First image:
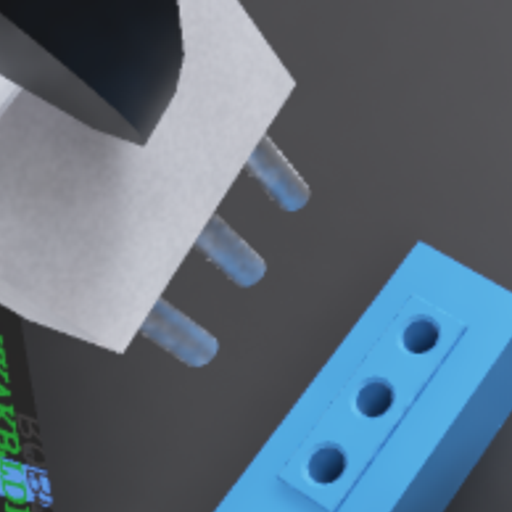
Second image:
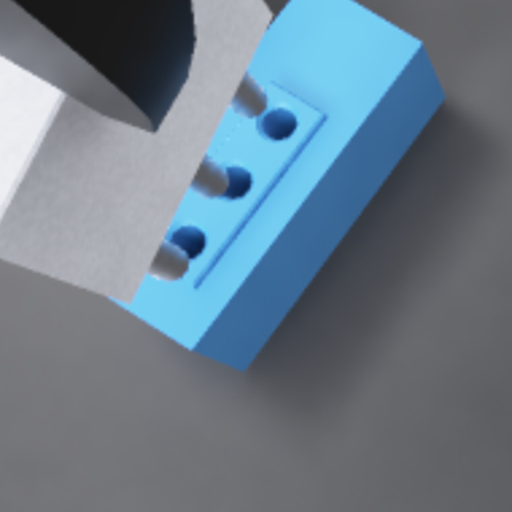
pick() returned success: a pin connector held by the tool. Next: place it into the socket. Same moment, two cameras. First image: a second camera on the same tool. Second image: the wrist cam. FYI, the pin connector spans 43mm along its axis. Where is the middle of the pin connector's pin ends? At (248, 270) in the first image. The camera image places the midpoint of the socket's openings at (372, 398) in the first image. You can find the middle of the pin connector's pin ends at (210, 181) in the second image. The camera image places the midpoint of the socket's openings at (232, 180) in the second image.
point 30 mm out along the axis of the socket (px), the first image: (286, 327)
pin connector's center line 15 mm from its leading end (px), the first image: (181, 208)
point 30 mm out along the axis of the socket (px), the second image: (133, 93)
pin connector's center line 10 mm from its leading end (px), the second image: (177, 156)
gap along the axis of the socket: 25.3 mm
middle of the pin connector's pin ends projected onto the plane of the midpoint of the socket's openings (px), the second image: (282, 240)
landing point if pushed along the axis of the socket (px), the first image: (325, 338)
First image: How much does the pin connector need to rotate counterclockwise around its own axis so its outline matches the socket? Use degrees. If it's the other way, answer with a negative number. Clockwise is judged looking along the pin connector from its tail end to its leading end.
-11
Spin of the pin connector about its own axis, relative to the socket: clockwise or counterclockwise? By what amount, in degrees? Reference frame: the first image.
11° counterclockwise
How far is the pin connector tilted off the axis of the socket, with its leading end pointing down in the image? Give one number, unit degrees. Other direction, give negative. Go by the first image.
4
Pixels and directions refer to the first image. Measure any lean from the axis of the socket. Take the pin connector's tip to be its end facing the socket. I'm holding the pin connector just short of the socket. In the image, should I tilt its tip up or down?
Up
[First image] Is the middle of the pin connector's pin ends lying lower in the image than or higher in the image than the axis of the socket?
higher
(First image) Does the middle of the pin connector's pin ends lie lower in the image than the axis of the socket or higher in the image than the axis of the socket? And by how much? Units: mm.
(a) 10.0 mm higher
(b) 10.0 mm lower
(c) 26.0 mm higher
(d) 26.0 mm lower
a
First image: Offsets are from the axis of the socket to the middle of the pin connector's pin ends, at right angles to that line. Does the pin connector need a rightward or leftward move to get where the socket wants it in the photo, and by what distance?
Rightward, 8.6 mm
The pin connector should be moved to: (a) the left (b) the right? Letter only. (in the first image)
b
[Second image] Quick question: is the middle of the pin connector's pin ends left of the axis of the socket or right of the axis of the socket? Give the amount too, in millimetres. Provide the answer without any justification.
8.7 mm right
